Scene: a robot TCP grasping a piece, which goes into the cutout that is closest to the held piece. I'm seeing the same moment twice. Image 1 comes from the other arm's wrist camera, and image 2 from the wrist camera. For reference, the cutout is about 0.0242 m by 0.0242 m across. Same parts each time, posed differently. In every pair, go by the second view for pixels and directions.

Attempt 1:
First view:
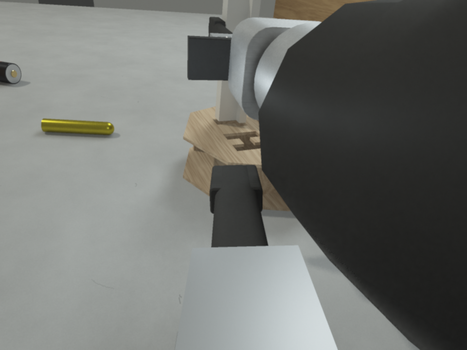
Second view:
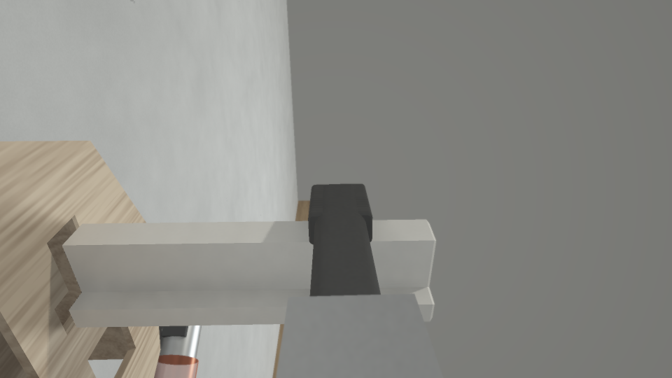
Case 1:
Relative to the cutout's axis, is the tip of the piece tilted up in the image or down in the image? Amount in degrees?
0 degrees
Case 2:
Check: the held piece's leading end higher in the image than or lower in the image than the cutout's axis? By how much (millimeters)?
lower, 0.3 mm
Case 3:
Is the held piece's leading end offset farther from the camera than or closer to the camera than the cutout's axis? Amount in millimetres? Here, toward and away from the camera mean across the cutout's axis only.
closer, 0.4 mm
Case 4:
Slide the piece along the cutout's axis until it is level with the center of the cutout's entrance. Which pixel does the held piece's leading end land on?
(76, 267)
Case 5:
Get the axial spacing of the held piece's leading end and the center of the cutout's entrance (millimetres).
1.7 mm

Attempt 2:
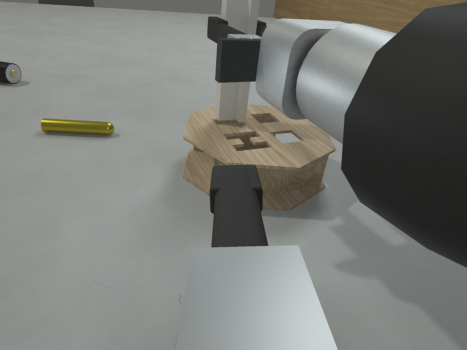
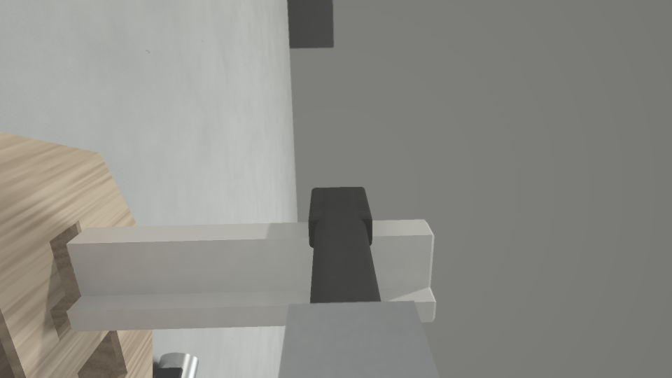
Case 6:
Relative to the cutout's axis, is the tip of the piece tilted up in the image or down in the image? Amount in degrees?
0 degrees
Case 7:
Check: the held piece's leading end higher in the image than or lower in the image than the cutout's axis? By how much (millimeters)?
0.0 mm
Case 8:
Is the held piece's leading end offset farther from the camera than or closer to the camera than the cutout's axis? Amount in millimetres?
0.0 mm
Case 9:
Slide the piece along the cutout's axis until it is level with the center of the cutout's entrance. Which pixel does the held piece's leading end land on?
(76, 271)
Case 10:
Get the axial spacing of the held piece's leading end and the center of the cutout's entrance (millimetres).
2.1 mm

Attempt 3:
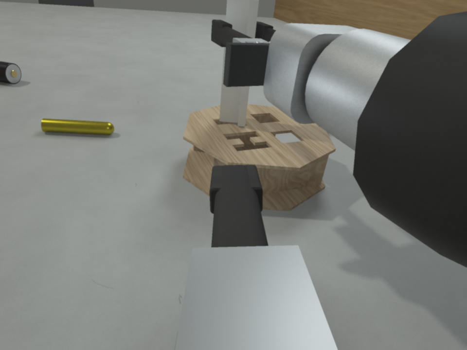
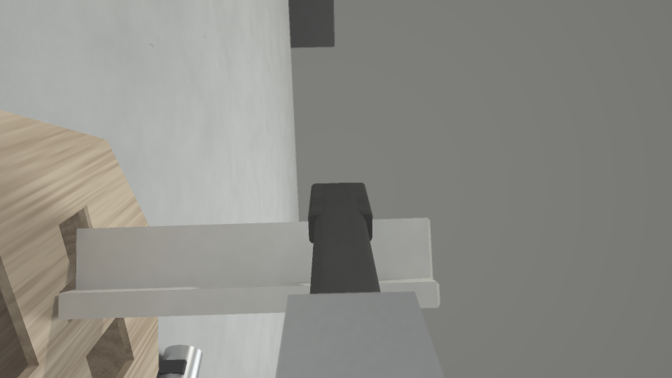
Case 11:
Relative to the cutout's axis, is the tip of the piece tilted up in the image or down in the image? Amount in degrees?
0 degrees
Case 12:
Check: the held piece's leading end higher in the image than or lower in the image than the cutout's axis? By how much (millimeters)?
lower, 3.6 mm
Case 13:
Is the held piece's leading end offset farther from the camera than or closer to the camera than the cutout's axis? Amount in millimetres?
closer, 0.1 mm
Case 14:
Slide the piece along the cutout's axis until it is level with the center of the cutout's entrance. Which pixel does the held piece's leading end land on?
(83, 268)
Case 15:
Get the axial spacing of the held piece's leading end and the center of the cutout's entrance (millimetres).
0.2 mm

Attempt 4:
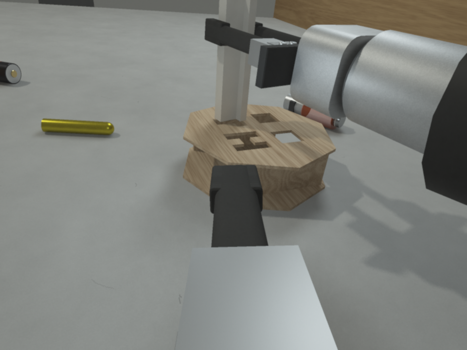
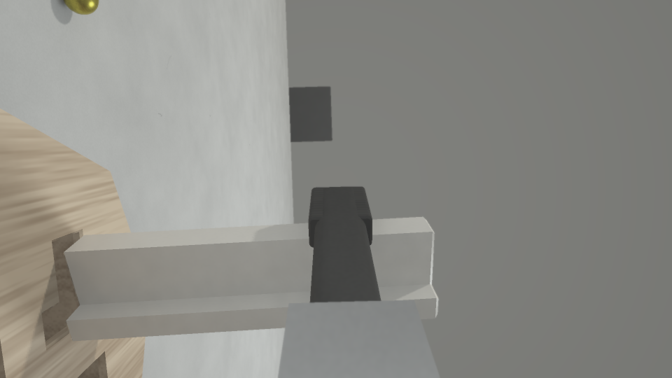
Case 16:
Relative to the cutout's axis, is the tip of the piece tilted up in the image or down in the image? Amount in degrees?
down, 1 degree
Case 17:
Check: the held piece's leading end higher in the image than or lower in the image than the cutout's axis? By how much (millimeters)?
higher, 0.2 mm
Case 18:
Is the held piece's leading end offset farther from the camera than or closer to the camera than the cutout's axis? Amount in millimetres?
farther, 2.2 mm
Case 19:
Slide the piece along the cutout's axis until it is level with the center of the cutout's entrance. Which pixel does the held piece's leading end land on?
(78, 279)
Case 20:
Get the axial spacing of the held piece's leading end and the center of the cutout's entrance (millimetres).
1.0 mm

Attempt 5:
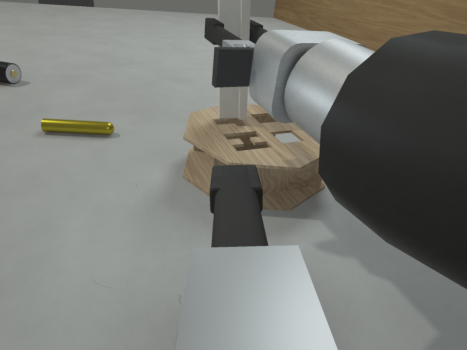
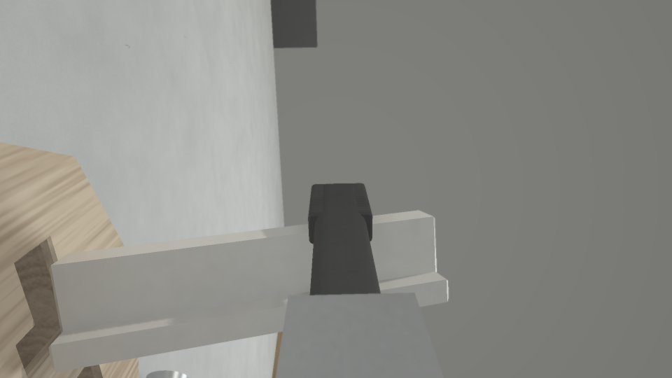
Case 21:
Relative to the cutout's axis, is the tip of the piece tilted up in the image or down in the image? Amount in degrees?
down, 6 degrees
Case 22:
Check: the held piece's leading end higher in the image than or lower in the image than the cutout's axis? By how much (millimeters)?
lower, 2.0 mm
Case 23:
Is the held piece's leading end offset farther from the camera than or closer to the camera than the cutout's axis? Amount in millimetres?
farther, 2.2 mm
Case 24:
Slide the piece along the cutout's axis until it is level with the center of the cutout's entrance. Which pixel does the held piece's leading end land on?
(53, 304)
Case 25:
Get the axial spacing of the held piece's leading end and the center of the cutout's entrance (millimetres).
2.5 mm
